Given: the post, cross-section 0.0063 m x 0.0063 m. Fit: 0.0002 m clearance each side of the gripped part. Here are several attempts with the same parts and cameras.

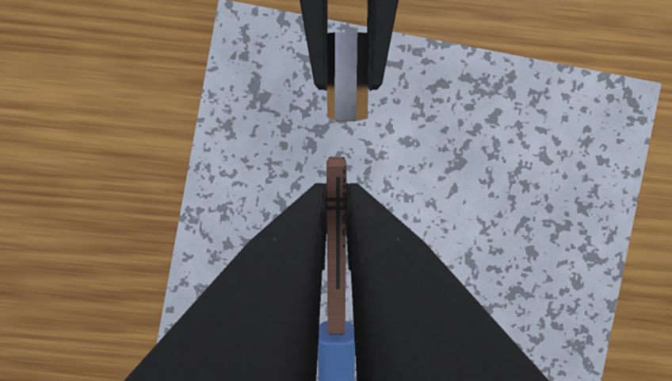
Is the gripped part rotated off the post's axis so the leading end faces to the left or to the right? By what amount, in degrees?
0 degrees
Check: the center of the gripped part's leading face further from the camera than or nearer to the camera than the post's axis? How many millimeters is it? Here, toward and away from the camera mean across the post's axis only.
3.4 mm further

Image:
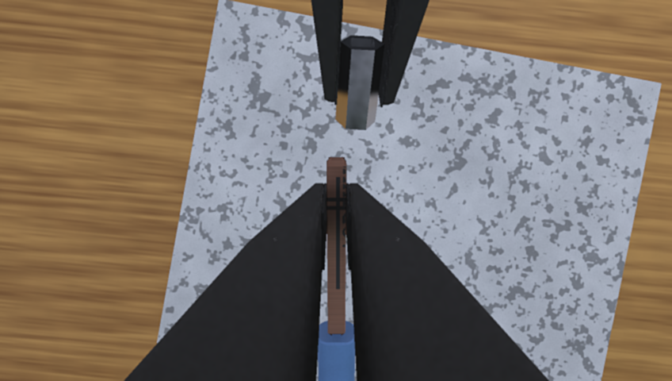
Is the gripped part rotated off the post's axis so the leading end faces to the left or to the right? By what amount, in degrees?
4 degrees left
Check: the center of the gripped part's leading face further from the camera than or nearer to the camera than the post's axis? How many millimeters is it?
5.7 mm further
